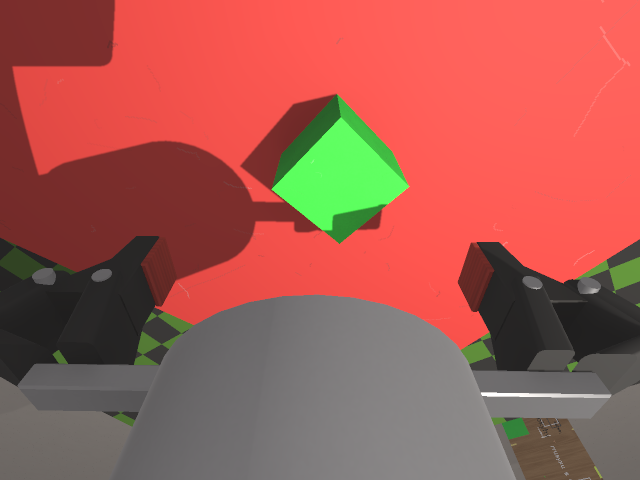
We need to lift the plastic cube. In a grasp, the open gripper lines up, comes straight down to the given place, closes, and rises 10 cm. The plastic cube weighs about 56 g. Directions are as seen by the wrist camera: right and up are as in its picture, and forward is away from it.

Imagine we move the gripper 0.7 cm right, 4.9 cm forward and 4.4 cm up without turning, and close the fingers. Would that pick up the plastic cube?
Yes

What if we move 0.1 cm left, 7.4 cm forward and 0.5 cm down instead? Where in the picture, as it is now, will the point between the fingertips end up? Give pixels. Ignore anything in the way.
(316, 261)

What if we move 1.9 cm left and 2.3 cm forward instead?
(270, 256)

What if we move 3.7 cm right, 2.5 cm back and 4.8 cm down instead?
(461, 450)

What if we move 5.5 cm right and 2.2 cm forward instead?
(456, 256)
